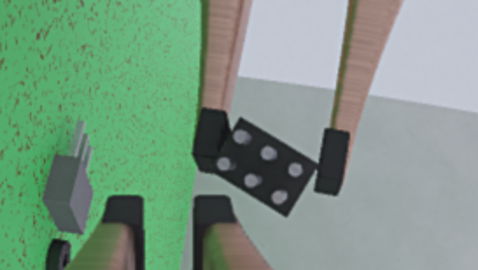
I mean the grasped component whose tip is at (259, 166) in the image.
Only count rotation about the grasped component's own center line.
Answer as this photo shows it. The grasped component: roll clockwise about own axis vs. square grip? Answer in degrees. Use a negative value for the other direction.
+21
